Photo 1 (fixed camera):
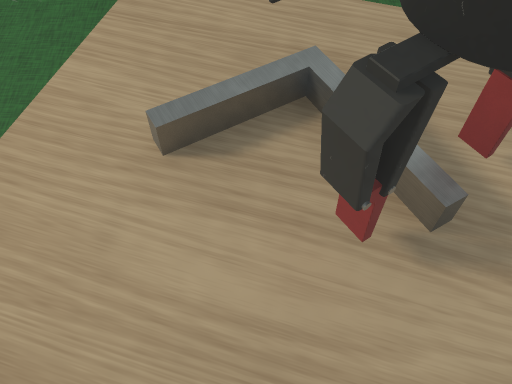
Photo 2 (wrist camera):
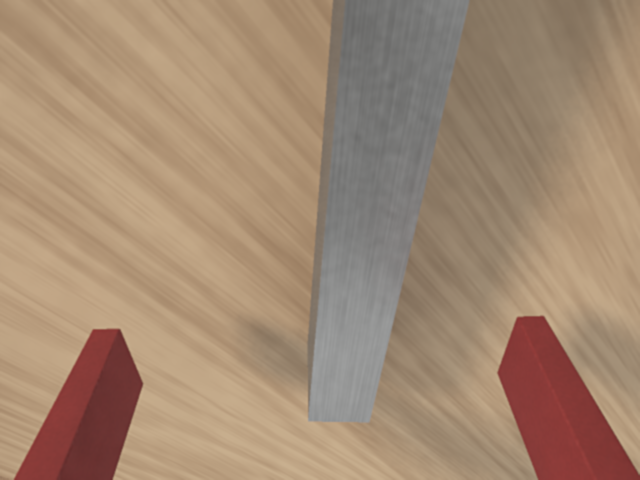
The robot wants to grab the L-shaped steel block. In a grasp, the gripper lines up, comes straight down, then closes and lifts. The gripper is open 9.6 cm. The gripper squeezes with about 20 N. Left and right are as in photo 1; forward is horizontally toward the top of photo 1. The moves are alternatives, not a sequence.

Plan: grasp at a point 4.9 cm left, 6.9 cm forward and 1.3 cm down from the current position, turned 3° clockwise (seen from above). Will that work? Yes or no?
Yes

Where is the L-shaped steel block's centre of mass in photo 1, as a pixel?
(307, 118)

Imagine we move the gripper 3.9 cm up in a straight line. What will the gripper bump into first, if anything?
Nothing

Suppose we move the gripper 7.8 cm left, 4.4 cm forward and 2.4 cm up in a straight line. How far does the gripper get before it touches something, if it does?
All the way

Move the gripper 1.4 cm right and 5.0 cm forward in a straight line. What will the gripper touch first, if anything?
Nothing
